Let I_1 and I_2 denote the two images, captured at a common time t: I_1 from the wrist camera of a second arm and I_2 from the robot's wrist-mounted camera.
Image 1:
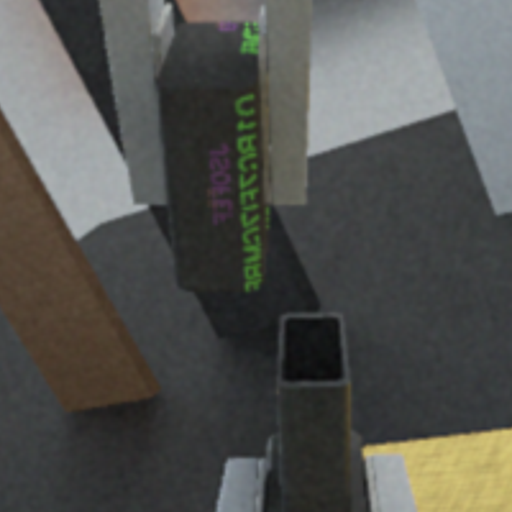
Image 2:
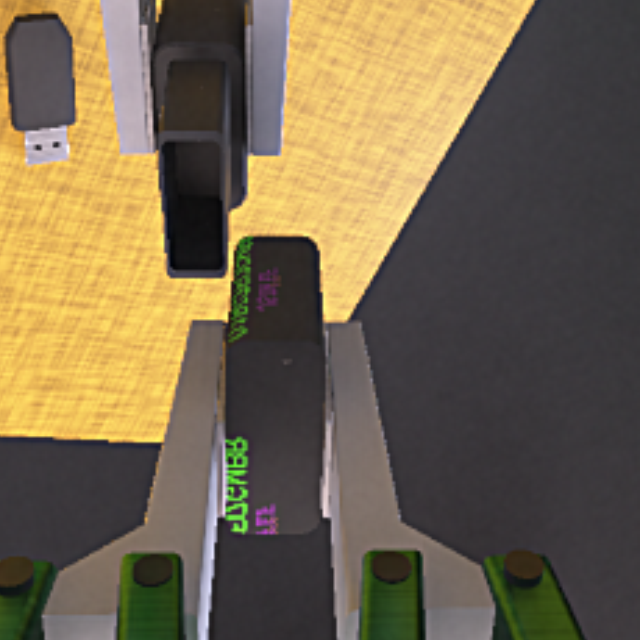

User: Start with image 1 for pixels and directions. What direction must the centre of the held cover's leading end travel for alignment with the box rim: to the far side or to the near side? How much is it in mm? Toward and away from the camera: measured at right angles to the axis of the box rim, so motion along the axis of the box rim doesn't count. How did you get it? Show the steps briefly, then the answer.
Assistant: Image 1: leading end at [226, 241], box rim at [312, 346]
Image 2: leading end at [276, 324], box rim at [193, 208]
Let g be the gap along the axis, d the offset away from image 1's camera, and s the offset to the right in image 1
s ≈ -13.5 mm
In image 1 it looks 18.2 mm out along the axis: 0.93 g + 0.37 d + 0.02 s = 18.2
In image 2 it looks 18.5 mm out along the axis: 0.6 g + 0.79 d + 0.13 s = 18.5
Solving: g = 13.8 mm, d = 15.1 mm
Answer: near side, 15.1 mm

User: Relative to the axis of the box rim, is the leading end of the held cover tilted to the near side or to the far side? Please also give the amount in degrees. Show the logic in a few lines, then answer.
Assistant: If it were straight, the held cover would be seen about 74° from end-on
It's seen about 64° from end-on
Its tail end leans 74 - 64 = 10° to the near side, so its leading end points to the far side
Answer: far side, 10°

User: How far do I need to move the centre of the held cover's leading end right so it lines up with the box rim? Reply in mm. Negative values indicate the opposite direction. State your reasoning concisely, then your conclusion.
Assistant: Leading end at [226, 241], box rim at [312, 346]
Gap along the axis ≈ 13.8 mm
Pushed straight on, it lands at [230, 317]
Its miss has a component of 80.4 px left
Scale that way ≈ 5.95 px/mm
Offset = 80.4 / 5.95 = 13.5 mm
Answer: +13.5

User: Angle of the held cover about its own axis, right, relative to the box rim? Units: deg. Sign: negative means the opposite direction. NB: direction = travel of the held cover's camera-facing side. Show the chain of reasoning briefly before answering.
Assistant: Across its leading end, its midline runs from [184, 242] to [267, 241]
Matched to the box rim, that would run from [184, 242] to [267, 241]
So it's rolled about 0°
Answer: 0
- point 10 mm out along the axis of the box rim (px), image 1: [311, 288]
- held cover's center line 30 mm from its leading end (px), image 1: [214, 65]
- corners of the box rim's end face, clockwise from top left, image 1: [280, 314], [342, 312], [350, 385], [276, 387]
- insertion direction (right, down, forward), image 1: [0.01, 0.92, 0.39]
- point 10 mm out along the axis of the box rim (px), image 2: [190, 244]
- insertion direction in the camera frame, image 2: [-0.07, -0.60, 0.79]
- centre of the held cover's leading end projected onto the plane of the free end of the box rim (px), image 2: [275, 273]

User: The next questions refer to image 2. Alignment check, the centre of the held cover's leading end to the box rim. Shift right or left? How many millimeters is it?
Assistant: left, 14.8 mm

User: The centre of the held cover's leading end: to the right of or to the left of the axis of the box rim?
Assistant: right
